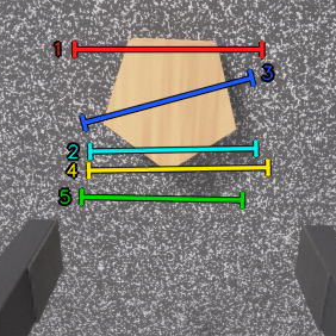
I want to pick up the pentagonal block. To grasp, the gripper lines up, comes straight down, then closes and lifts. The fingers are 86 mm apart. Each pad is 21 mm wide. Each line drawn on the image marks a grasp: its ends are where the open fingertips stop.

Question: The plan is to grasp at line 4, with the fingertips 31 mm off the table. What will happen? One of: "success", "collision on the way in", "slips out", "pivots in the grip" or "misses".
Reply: misses
